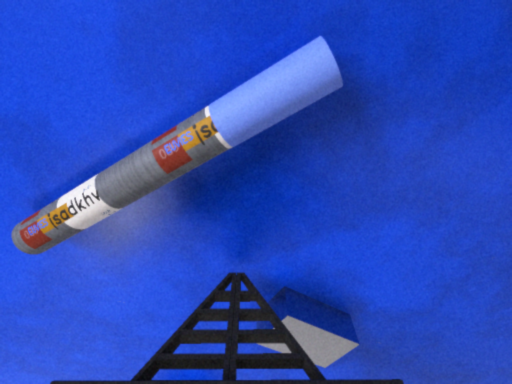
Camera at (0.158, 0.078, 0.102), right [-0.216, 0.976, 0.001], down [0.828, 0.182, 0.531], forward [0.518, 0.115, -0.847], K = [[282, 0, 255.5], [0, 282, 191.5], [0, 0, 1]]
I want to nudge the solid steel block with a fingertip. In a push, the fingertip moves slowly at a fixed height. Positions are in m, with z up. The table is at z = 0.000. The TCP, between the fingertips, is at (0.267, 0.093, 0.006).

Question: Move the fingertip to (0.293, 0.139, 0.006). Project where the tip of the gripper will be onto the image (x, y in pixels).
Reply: (309, 318)

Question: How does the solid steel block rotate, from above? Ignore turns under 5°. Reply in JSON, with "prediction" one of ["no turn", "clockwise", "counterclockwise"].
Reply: {"prediction": "clockwise"}

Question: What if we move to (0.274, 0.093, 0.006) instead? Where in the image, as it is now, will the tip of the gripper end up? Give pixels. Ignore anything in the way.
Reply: (234, 284)

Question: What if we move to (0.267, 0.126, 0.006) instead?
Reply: (300, 285)
